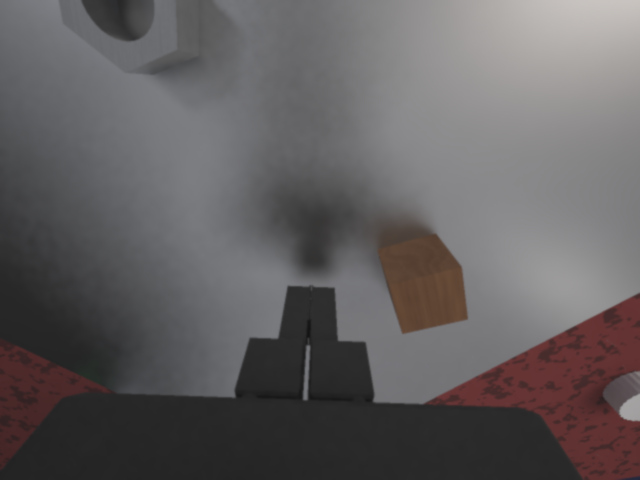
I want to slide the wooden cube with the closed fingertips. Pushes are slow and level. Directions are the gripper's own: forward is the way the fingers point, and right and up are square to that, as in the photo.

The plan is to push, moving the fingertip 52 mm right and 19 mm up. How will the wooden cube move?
It slides, and turns clockwise by about 20° (seen from above).

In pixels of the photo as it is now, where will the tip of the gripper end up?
[409, 272]

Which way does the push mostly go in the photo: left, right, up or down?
right

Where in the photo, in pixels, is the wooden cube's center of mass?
[419, 282]
